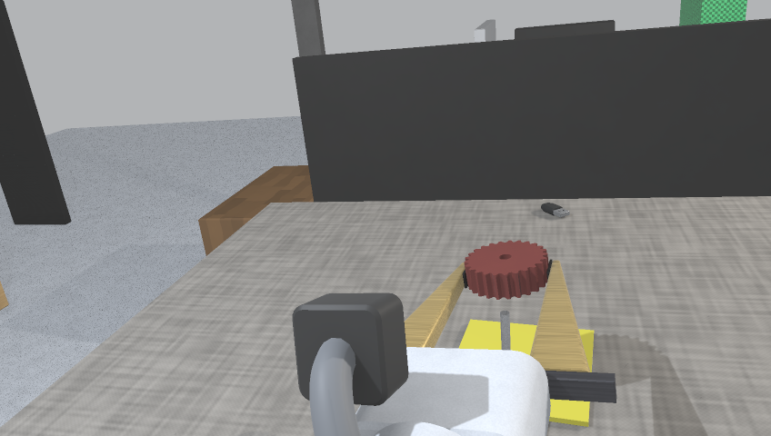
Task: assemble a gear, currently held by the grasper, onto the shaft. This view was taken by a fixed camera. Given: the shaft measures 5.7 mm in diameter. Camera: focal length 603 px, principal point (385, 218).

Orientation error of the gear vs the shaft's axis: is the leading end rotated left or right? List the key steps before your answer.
Leading end at (508, 280)
10 mm back along its center line: (506, 264)
If it were straight, that would be at (507, 264)
The difference has a component of 1.6 px left
At about 1.72 px/mm, that's 1.6 / 1.72 = 0.9 mm
Its upper end leans asin(0.9 / 10) = 5° that way, so its leading end points right
Final answer: right
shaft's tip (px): (504, 312)
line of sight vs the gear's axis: 64 deg
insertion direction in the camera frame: [0.10, 0.93, 0.35]
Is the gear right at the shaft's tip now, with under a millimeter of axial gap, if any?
no
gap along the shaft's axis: 23.8 mm
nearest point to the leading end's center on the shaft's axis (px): (503, 278)
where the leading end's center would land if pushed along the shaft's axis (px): (509, 314)
